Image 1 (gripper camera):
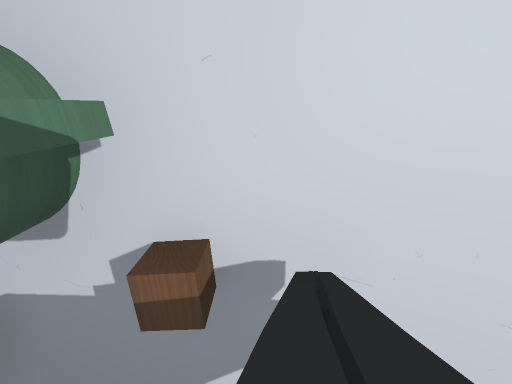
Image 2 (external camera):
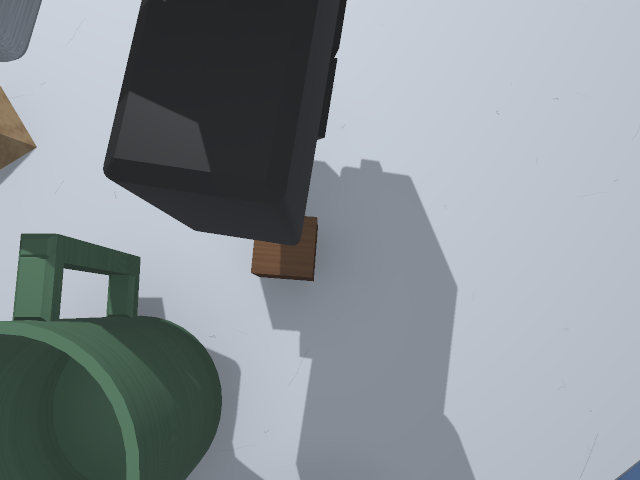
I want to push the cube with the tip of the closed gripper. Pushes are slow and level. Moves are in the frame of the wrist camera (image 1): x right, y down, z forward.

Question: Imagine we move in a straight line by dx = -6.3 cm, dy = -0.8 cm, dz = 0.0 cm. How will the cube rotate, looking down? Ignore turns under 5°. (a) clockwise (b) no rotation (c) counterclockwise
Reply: c

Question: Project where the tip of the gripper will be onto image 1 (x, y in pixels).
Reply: (161, 265)
